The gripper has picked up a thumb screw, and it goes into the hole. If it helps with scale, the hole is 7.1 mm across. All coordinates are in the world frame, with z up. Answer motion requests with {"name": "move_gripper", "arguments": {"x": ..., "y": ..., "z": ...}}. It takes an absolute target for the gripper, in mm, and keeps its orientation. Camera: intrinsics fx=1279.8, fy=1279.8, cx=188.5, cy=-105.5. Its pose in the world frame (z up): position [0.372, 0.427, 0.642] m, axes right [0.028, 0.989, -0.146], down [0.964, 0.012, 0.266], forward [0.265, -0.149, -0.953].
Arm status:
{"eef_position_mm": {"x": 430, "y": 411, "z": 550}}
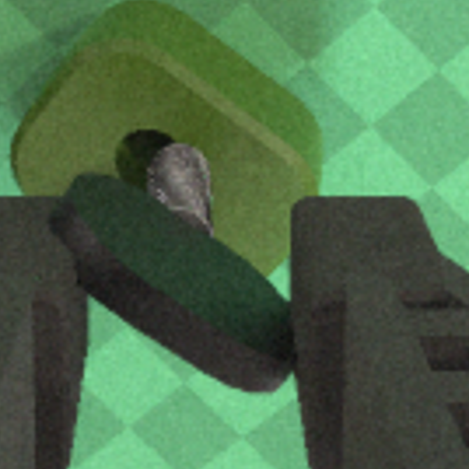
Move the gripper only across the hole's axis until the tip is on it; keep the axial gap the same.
{"name": "move_gripper", "arguments": {"x": 430, "y": 408, "z": 550}}
